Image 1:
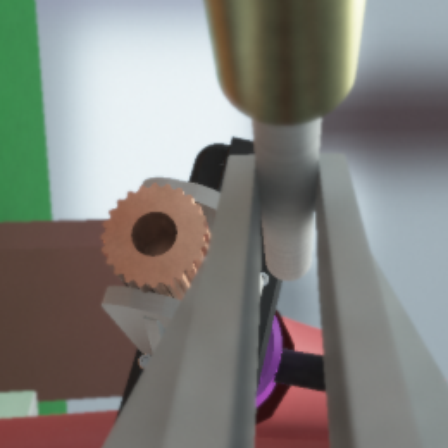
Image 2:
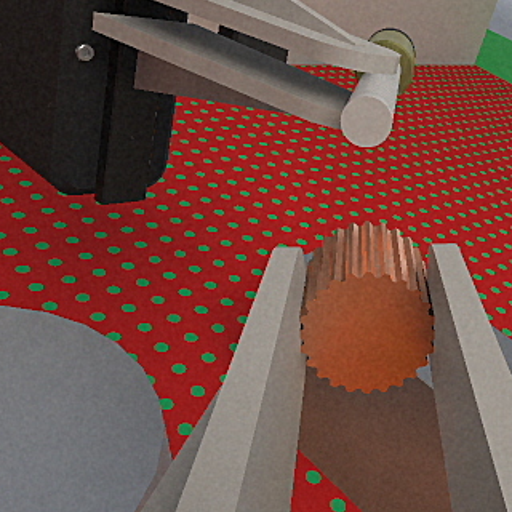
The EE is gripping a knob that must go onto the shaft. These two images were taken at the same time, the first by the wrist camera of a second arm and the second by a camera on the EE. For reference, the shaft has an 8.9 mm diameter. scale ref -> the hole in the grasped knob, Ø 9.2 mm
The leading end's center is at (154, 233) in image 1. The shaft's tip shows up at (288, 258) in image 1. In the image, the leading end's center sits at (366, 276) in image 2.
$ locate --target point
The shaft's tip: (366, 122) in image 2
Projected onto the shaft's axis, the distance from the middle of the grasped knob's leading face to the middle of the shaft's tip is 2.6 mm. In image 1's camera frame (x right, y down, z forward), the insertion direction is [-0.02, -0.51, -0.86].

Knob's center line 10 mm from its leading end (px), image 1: (161, 246)
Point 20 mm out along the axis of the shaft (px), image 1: (289, 288)
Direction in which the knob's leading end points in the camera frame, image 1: [0.00, -0.43, -0.90]
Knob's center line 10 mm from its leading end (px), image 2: (367, 304)
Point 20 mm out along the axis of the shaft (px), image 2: (356, 150)
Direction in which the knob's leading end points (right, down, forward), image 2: [-0.03, -0.34, 0.94]
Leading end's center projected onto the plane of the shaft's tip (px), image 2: (367, 270)
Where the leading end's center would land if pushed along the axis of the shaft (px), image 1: (152, 229)
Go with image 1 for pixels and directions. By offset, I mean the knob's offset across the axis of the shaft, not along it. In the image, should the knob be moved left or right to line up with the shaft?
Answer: Right
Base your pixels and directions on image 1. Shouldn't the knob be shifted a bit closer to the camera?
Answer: Yes
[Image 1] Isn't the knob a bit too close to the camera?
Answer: No
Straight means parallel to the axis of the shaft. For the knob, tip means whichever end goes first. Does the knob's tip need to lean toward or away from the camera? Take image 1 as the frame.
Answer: It needs to lean away from the camera.
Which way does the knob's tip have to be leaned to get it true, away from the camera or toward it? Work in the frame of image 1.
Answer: Away
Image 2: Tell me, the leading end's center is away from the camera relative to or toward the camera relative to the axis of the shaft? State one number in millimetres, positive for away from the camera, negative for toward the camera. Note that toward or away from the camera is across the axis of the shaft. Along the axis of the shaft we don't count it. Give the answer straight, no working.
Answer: 27.0
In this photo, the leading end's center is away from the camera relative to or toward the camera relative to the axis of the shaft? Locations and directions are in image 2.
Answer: Away
